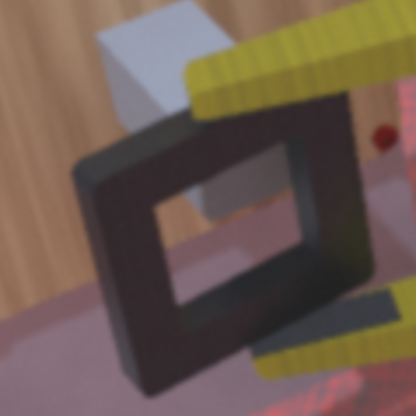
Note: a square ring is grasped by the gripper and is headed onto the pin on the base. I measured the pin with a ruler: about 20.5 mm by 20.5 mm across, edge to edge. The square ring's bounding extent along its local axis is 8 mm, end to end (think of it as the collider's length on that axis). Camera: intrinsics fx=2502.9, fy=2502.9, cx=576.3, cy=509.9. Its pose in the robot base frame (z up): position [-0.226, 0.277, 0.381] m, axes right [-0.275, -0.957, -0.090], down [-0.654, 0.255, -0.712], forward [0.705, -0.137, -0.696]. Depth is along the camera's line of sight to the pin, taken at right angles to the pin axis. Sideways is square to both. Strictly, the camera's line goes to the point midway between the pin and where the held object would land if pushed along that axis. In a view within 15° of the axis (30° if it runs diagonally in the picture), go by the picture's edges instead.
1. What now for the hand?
Tilt the square ring's back end 4 degrees left and 6 degrees to the near side, pivoting on its leading end. Shift the square ring 11 mm right. Then guide it straight on.
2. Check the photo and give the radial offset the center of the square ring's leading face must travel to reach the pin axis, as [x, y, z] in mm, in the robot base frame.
[2.6, -9.2, 4.9]
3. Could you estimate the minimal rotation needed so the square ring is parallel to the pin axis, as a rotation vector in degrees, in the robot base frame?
[-1, 4, -6]
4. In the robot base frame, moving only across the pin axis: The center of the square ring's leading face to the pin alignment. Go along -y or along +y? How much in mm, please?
9 mm -y
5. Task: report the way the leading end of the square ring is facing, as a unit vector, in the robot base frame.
[0.93, 0.36, 0.07]
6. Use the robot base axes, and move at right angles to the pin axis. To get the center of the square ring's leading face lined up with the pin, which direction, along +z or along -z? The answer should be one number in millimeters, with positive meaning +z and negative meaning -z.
5
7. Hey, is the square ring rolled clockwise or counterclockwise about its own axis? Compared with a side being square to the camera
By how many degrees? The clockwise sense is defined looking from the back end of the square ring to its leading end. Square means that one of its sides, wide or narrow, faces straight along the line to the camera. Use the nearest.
26 degrees clockwise
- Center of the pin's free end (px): [247, 160]
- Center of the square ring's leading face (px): [220, 213]
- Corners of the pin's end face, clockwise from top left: [188, 136], [286, 96], [303, 183], [209, 223]
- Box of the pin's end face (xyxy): [188, 96, 303, 223]
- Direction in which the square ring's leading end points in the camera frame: [-0.61, -0.56, 0.56]
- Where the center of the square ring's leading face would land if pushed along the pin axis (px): [207, 200]
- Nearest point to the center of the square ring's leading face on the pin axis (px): [260, 173]
